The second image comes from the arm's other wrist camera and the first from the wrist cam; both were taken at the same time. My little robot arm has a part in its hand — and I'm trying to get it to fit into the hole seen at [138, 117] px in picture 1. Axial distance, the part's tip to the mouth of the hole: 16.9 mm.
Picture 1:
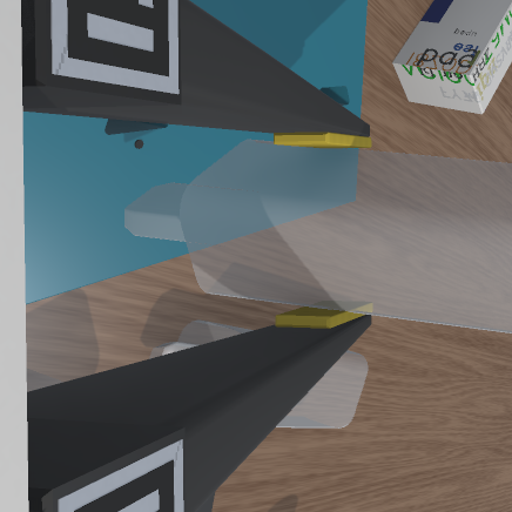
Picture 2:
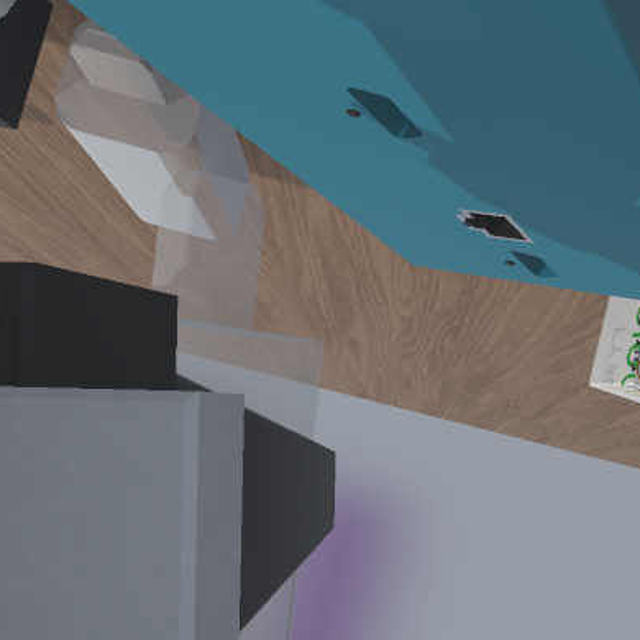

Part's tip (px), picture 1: (142, 204)
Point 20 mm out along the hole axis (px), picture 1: (211, 133)
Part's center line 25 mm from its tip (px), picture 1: (258, 217)
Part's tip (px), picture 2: (222, 180)
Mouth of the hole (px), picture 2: (388, 115)
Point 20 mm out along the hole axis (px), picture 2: (353, 250)
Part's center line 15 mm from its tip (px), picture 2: (210, 293)
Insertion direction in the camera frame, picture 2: [0.24, -0.97, 0.09]
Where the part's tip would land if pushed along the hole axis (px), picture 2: (256, 59)
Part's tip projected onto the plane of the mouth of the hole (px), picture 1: (78, 188)
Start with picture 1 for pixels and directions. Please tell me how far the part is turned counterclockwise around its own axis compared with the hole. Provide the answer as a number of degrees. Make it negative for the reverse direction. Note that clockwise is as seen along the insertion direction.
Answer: 17
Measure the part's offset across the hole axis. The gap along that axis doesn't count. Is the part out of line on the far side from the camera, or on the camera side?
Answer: On the camera side, 9 mm.
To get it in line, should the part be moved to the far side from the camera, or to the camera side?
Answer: To the far side from the camera, 9 mm.
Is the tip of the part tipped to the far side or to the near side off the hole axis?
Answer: Near side
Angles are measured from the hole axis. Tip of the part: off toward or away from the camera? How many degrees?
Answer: Toward, 8°
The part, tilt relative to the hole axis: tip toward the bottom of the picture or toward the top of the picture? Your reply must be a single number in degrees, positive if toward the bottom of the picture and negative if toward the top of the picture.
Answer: 7
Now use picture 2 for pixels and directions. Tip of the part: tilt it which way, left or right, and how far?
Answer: 8° to the right
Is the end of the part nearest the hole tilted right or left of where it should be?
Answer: left
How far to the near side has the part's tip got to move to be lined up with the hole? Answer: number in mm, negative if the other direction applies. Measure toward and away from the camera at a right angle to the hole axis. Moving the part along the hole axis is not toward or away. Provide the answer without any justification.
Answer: -4
